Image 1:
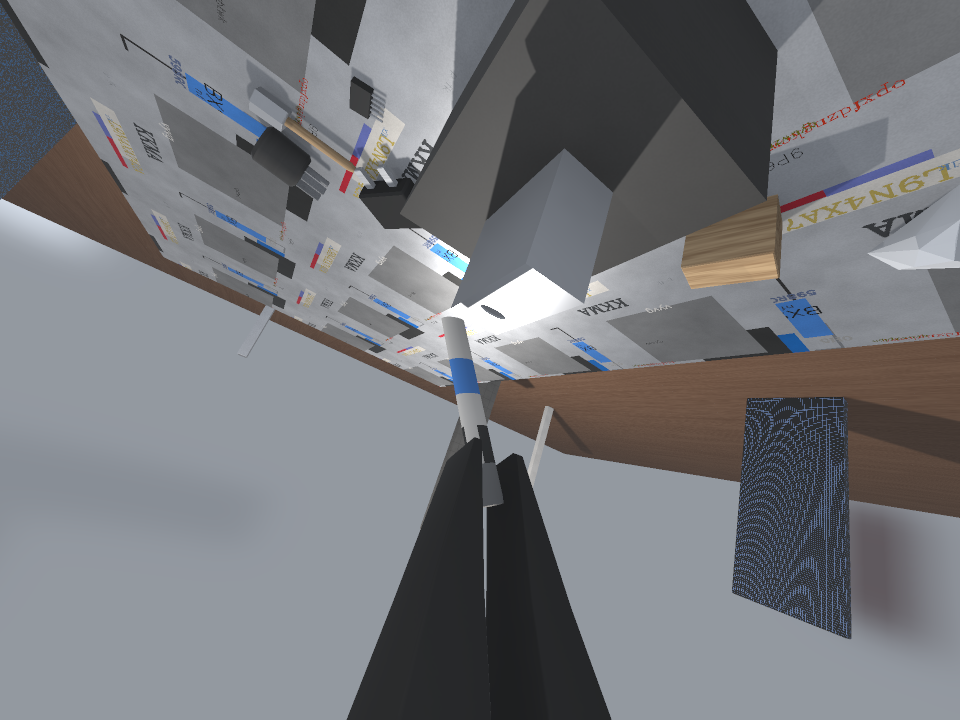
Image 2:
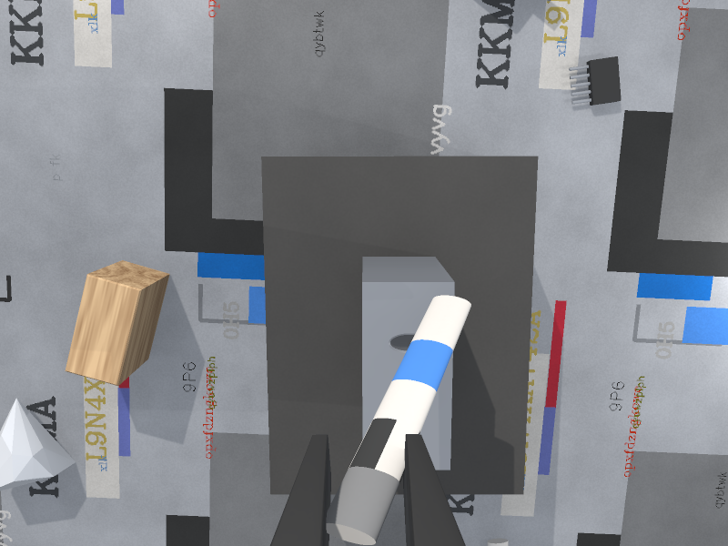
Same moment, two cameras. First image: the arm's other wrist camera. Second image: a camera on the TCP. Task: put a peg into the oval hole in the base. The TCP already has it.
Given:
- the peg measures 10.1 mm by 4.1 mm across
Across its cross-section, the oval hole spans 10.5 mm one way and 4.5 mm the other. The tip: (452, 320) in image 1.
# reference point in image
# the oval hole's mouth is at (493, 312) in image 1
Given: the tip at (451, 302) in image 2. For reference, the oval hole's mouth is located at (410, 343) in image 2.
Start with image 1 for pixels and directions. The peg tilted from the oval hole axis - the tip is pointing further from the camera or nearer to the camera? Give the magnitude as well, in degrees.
Further, 15 degrees
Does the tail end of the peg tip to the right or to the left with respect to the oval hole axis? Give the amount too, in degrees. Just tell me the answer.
Right, 28 degrees
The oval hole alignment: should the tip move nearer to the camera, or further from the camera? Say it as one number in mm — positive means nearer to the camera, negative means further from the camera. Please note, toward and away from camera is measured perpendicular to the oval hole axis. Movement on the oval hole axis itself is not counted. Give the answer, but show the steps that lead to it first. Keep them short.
Image 1: tip at (452, 320), oval hole at (493, 312)
Image 2: tip at (451, 302), oval hole at (410, 343)
Let g be the gap along the axis, d the offset away from image 1's camera, and s the offset to the right in image 1
s ≈ -13.7 mm
In image 1 it looks 8.3 mm out along the axis: 0.9 g + 0.43 d + 0.02 s = 8.3
In image 2 it looks -7.4 mm out along the axis: 0.28 g - 0.95 d + 0.11 s = -7.4
Solving: g = 5.8 mm, d = 7.9 mm
Answer: +7.9
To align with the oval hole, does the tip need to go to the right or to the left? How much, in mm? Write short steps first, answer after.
Tip at (452, 320), oval hole at (493, 312)
Gap along the axis ≈ 5.8 mm
Pushed straight in, it lands at (457, 307)
Its miss has a component of 34.6 px to the left
Scale that way ≈ 2.52 px/mm
Offset = 34.6 / 2.52 = 13.7 mm
Answer: Right, 13.7 mm
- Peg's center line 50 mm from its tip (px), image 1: (477, 441)
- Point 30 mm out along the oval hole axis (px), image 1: (467, 383)
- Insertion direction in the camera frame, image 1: [0.31, -0.89, 0.32]
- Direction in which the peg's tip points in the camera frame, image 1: [-0.21, -0.86, 0.46]
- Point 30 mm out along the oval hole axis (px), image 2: (419, 380)
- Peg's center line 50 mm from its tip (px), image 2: (387, 446)
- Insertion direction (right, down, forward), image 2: [0.00, -0.17, 0.99]
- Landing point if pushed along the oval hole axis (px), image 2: (448, 297)
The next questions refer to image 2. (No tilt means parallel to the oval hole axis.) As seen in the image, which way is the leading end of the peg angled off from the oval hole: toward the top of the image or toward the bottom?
top
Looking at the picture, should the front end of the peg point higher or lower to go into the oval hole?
lower
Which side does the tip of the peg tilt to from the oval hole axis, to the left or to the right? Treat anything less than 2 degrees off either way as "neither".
Right
